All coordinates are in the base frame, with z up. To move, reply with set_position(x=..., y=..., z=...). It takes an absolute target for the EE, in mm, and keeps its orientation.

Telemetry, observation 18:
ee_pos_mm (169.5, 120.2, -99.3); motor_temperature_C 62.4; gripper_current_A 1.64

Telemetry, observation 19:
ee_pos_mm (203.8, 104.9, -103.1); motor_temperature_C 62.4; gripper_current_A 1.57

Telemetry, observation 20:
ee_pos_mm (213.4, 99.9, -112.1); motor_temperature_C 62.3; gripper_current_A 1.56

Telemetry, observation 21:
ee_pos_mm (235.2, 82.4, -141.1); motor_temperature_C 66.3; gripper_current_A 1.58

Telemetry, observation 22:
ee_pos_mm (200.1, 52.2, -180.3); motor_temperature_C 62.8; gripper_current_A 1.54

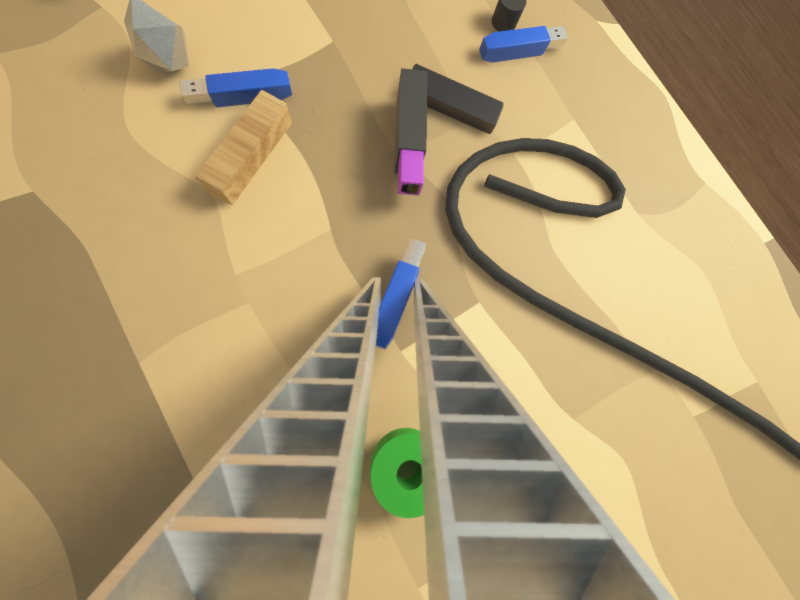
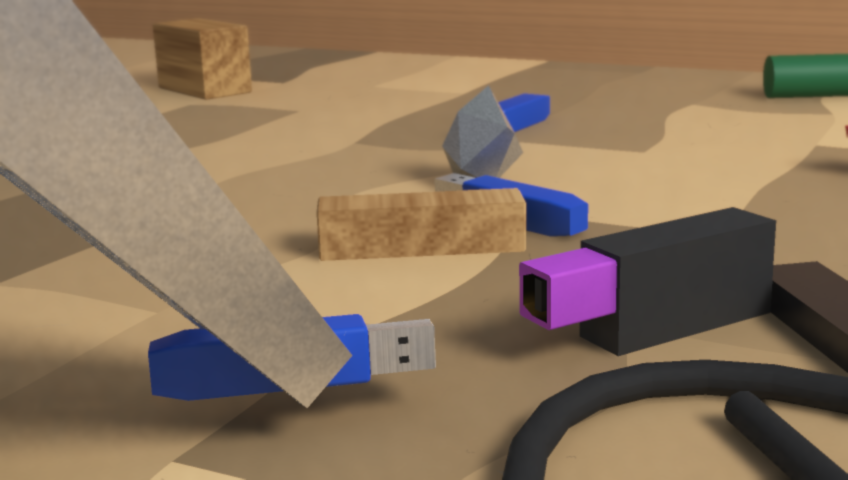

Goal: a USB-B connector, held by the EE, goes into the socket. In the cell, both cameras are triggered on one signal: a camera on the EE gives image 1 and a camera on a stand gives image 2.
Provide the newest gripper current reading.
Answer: 1.54 A
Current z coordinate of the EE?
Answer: -180.3 mm
